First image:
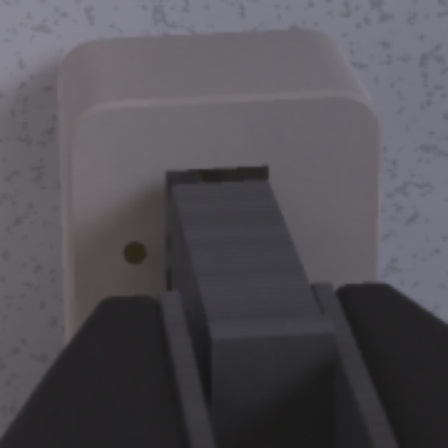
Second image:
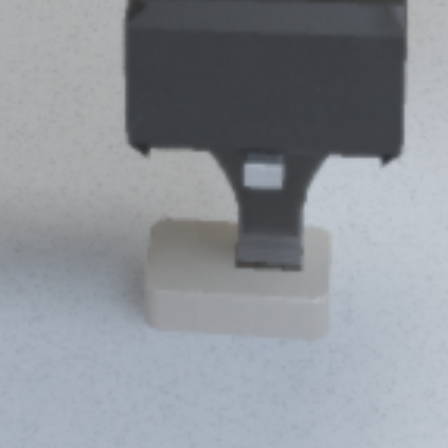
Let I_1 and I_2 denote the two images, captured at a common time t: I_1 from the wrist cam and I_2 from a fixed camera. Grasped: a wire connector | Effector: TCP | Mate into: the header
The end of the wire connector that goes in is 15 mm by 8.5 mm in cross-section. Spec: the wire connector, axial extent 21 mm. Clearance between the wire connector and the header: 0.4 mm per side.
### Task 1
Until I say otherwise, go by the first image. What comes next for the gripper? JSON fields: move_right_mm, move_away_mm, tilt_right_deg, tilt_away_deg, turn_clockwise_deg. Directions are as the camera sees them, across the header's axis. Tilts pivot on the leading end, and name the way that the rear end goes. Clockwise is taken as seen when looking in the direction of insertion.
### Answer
{"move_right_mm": 0.1, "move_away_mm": 0.2, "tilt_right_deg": 0, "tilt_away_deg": 0, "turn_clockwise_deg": 0}
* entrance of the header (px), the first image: (217, 247)
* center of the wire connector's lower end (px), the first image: (219, 256)
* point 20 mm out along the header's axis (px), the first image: (266, 414)
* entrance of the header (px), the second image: (269, 257)
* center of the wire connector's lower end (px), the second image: (270, 252)
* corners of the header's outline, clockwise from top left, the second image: (237, 243), (303, 247), (302, 271), (235, 267)
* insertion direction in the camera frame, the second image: [0.08, 0.84, 0.54]
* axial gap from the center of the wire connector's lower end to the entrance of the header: 0.15 cm
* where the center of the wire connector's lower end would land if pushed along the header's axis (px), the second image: (270, 257)
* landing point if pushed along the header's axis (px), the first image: (216, 245)
